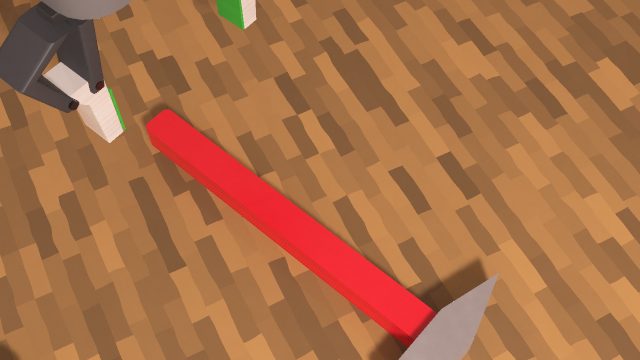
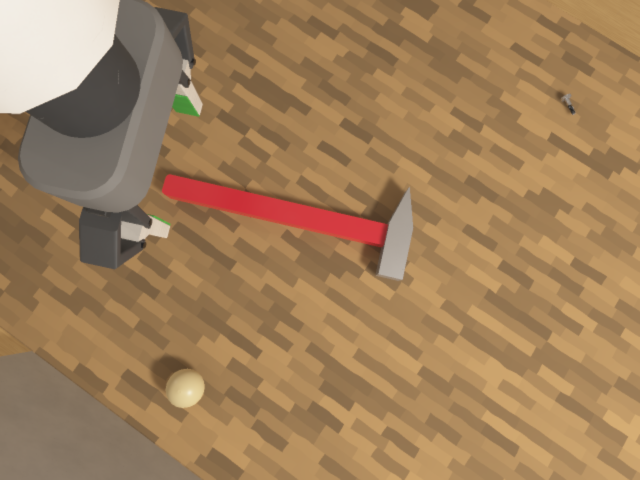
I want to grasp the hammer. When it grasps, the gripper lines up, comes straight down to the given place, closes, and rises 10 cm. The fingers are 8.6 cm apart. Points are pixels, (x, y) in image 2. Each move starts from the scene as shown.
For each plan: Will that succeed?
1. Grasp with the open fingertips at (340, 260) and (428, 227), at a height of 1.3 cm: Yes.
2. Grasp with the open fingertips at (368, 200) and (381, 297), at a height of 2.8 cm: No.
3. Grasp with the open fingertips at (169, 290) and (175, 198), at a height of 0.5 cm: No.
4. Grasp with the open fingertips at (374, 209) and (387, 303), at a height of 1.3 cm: Yes.
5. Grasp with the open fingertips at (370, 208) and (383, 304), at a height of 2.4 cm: No.
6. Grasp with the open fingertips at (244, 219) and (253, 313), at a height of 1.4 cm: No.
